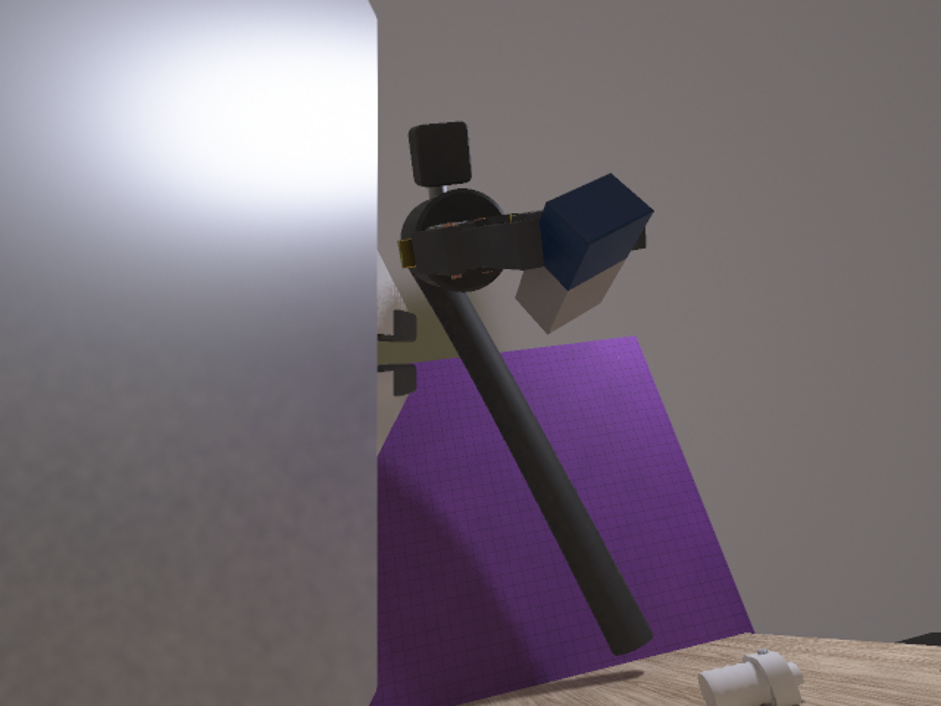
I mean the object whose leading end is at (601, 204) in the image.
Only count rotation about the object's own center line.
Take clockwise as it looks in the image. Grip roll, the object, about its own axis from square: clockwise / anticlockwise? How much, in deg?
Anticlockwise, 18 deg
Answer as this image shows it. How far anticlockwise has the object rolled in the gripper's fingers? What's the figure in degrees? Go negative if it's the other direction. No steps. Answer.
18
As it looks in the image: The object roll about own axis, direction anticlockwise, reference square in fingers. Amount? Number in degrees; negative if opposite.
18
